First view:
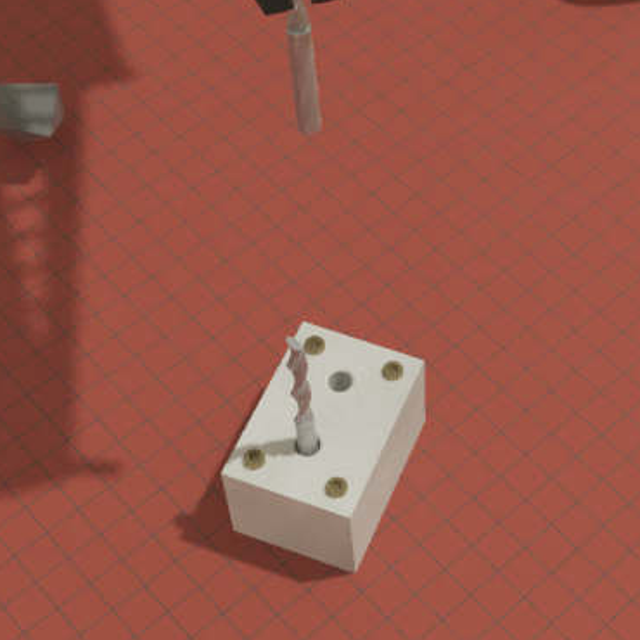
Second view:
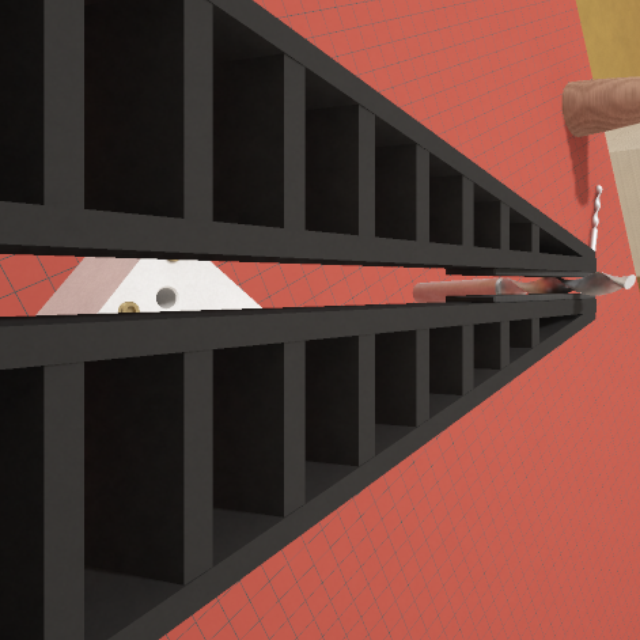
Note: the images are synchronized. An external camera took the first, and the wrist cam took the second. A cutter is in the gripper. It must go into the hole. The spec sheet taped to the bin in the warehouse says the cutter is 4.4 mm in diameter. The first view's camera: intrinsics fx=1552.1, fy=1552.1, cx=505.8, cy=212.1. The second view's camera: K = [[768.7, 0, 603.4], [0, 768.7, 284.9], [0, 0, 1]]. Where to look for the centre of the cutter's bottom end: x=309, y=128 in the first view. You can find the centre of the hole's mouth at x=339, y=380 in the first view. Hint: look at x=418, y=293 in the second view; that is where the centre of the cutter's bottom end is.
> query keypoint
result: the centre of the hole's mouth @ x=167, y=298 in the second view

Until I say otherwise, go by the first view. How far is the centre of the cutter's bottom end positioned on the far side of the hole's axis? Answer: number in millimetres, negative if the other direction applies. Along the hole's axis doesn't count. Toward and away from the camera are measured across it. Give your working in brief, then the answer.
The first view: leading end at x=309, y=128, hole at x=339, y=380
The second view: leading end at x=418, y=293, hole at x=167, y=298
Let g be the gap along the axis, d the offset away from the first view's camera, and s the offset to the right in the first view
s ≈ -1.2 mm
In the first view it looks 47.0 mm out along the axis: 0.54 g + 0.84 d = 47.0
In the second view it looks 47.0 mm out along the axis: 0.56 g - 0.81 d + 0.17 s = 47.0
Solving: g = 85.6 mm, d = 0.9 mm
=> 0.9

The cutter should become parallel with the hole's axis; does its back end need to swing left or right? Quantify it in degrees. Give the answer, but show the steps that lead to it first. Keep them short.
Leading end at x=309, y=128
20 mm back along its center line: x=300, y=43
If it were straight, that would be at x=302, y=52
The difference has a component of 1.1 px left
At about 5.71 px/mm, that's 1.1 / 5.71 = 0.2 mm
Its back end leans asin(0.2 / 20) = 1° that way, so its leading end points right
=> Right, 1°

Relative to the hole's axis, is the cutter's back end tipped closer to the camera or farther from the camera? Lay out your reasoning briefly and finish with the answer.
Leading end at x=309, y=128
20 mm back along its center line: x=300, y=43
If it were straight, that would be at x=302, y=52
The difference has a component of 9.3 px farther from the camera
At about 4.04 px/mm, that's 9.3 / 4.04 = 2.3 mm
Its back end leans asin(2.3 / 20) = 7° that way, so its leading end points closer to the camera
=> Farther

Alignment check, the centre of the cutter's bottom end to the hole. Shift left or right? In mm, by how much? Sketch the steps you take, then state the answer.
Leading end at x=309, y=128, hole at x=339, y=380
Gap along the axis ≈ 85.7 mm
Pushed straight in, it lands at x=334, y=378
Its miss has a component of 5.1 px left
Scale that way ≈ 4.4 px/mm
Offset = 5.1 / 4.4 = 1.2 mm
=> Right, 1.2 mm
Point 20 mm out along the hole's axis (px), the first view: x=335, y=331
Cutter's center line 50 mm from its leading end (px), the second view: x=615, y=282
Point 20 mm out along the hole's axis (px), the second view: x=217, y=296
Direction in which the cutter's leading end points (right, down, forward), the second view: [-0.84, 0.04, 0.55]
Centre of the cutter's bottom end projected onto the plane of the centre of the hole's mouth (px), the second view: x=164, y=302
